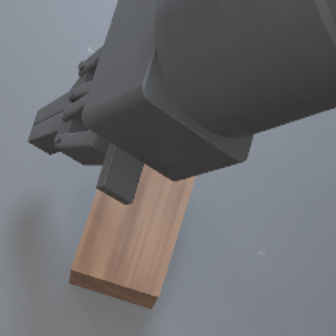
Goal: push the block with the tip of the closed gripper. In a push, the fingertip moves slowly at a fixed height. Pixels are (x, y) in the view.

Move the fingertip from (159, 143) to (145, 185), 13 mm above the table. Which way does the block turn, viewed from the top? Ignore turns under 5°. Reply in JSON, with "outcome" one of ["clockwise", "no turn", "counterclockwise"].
{"outcome": "no turn"}
